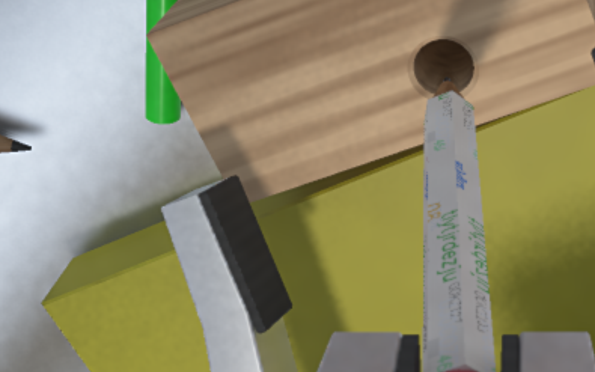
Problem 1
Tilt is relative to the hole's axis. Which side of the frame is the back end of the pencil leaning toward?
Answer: Right
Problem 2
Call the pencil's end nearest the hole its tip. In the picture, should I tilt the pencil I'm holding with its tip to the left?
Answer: No
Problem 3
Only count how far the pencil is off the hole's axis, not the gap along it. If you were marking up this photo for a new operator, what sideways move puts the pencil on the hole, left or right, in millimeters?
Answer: Left, 1.0 mm
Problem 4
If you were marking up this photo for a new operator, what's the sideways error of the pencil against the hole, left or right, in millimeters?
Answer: Right, 1.0 mm
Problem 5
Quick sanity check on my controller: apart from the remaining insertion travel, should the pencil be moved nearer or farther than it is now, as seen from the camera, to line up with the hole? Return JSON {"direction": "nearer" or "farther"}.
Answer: {"direction": "nearer"}
